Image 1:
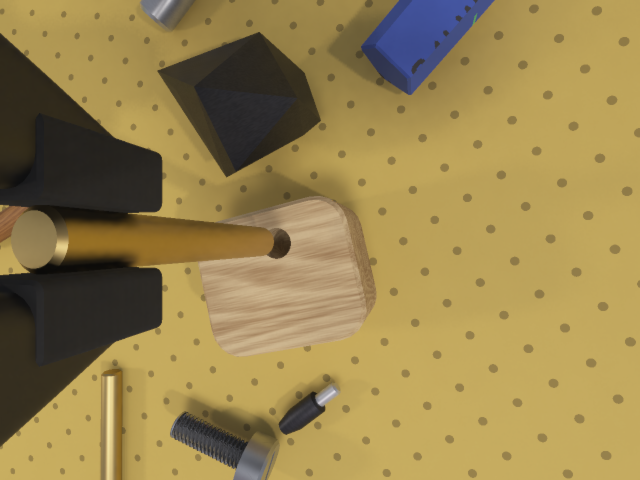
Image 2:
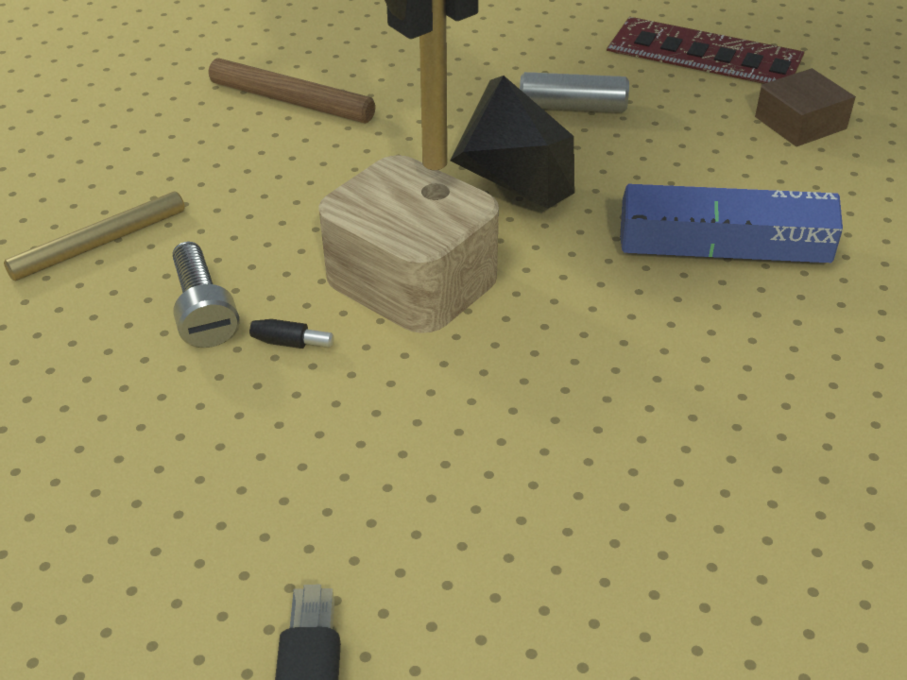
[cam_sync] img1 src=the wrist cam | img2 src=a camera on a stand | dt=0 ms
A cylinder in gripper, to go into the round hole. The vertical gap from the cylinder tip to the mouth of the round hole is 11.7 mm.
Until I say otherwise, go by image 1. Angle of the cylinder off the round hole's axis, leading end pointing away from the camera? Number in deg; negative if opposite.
0.2
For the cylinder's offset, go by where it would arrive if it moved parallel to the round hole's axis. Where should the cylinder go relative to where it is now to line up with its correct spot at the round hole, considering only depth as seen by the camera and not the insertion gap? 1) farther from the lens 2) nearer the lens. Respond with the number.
2
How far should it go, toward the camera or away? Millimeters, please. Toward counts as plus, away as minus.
+1 mm
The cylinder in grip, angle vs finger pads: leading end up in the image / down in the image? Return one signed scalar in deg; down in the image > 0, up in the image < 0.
0.5
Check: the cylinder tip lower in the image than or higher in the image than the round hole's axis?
Higher
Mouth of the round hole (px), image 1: [276, 243]
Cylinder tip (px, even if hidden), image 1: [261, 241]
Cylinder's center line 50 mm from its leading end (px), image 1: [162, 240]
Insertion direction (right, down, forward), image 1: [0.24, 0.00, 0.97]
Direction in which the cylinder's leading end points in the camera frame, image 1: [0.24, 0.01, 0.97]
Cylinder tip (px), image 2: [434, 164]
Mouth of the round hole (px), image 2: [435, 191]
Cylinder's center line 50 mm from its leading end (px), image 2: [433, 44]
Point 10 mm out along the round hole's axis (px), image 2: [435, 170]
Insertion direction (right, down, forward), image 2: [0.01, 0.72, 0.69]
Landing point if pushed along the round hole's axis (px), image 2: [435, 190]
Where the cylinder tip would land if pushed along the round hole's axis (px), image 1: [274, 241]
